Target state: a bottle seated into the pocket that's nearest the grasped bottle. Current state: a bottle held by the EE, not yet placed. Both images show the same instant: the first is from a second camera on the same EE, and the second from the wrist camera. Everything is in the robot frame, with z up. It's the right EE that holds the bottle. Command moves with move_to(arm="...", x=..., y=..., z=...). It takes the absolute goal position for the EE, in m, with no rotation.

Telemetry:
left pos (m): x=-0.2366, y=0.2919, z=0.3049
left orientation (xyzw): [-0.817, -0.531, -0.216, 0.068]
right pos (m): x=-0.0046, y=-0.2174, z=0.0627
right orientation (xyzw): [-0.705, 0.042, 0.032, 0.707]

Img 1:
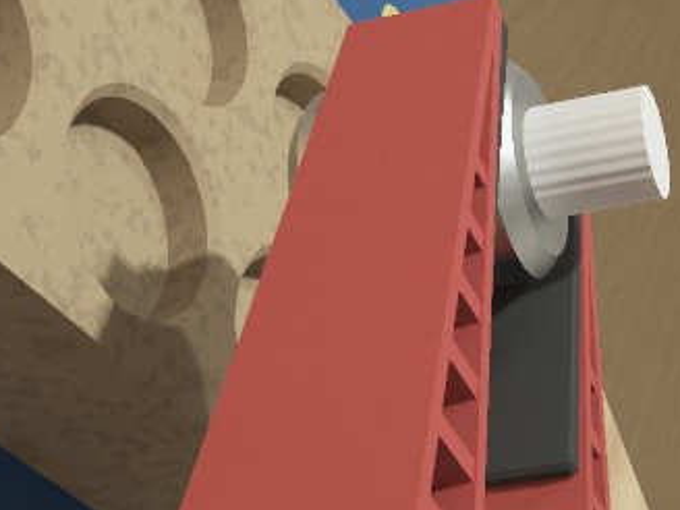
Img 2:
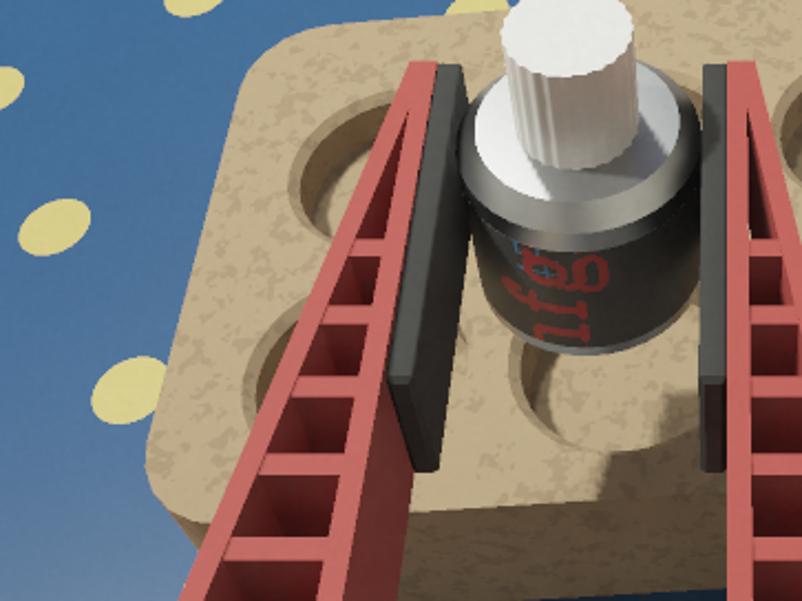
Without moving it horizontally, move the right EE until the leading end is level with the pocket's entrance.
move_to(arm="right", x=-0.0046, y=-0.2174, z=0.0391)
